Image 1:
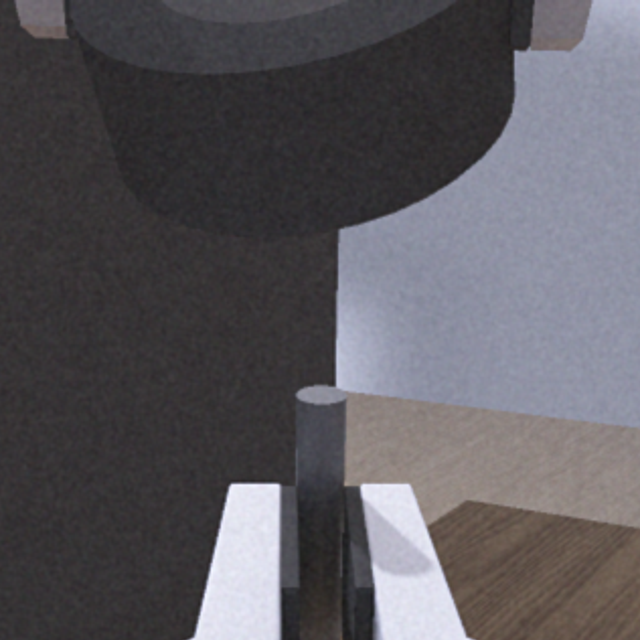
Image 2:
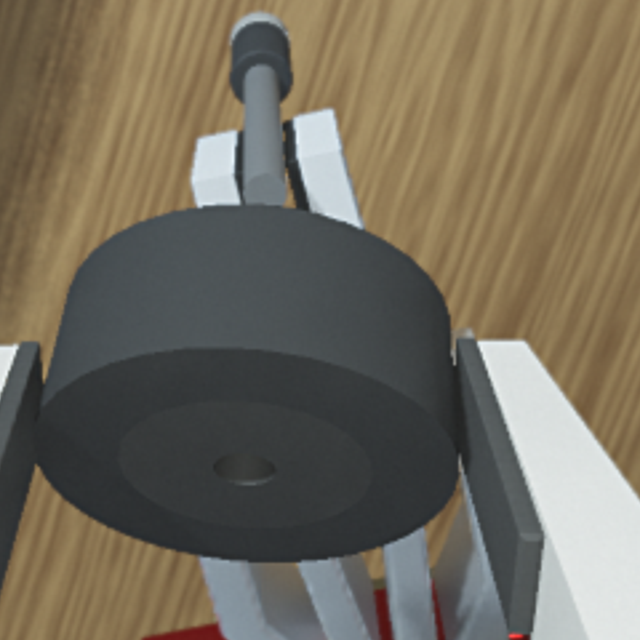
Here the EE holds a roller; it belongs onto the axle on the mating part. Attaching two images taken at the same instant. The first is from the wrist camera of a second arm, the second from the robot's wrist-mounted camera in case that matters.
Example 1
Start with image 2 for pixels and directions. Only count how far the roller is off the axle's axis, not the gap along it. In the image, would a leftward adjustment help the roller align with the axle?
No
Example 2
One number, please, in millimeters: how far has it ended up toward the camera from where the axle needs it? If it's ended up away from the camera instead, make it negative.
-1.6 mm
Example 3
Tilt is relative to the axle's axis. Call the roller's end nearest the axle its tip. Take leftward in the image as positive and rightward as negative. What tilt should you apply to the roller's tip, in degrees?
5°
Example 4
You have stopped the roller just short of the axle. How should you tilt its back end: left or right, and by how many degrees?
Right, 5°
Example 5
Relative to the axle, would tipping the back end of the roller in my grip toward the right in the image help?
Yes
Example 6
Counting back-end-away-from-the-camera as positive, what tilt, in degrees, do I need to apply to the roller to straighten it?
-23 degrees
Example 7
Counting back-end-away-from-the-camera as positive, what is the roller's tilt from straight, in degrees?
23 degrees
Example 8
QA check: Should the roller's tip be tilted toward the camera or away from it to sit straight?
The tip should be tilted 23° away from the camera.
